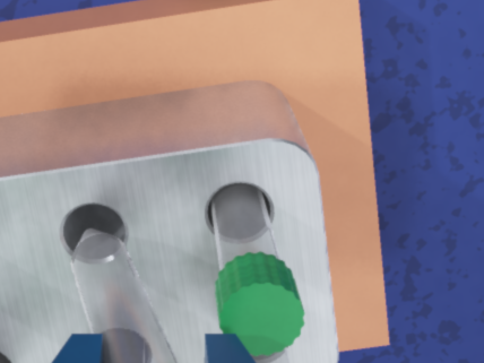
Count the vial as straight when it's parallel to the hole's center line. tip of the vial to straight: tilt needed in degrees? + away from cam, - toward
-4°

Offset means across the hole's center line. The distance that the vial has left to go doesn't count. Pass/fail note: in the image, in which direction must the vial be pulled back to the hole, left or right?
Right

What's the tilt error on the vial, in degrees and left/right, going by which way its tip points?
15° left

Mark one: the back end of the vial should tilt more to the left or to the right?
left

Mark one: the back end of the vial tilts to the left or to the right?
right
